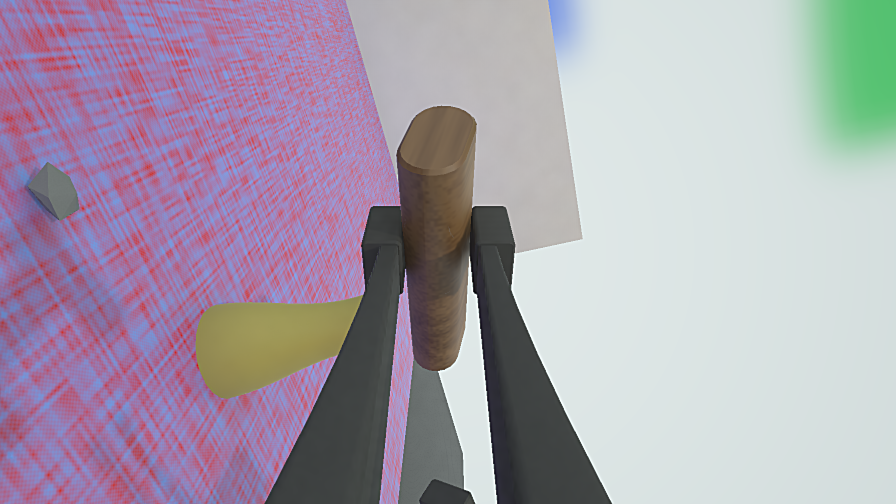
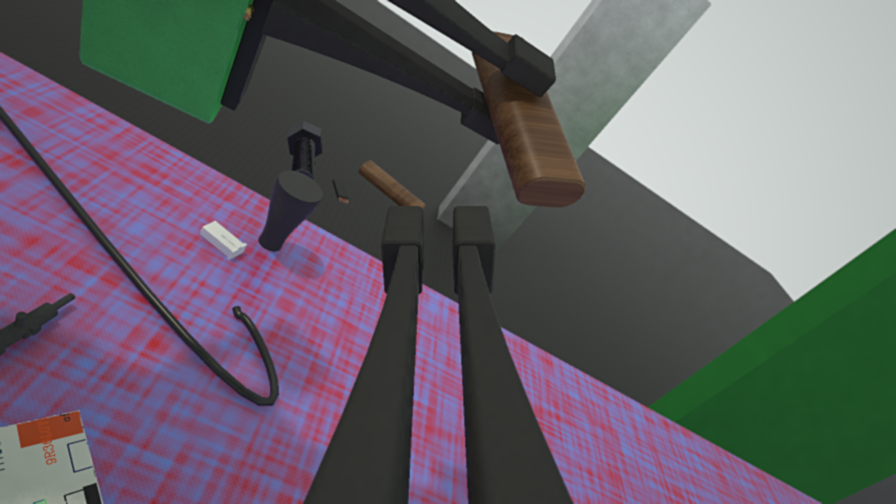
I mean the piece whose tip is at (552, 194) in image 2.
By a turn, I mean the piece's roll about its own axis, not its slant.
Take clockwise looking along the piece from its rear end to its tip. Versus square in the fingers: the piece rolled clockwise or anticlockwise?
Clockwise
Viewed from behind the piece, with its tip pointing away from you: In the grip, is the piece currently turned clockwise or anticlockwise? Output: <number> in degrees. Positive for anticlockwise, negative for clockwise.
-14
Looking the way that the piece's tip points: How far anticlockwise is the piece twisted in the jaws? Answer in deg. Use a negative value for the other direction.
-14
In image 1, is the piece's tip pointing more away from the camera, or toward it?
Away
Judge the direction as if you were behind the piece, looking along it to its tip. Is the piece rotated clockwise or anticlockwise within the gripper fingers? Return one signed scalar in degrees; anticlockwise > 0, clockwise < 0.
-14
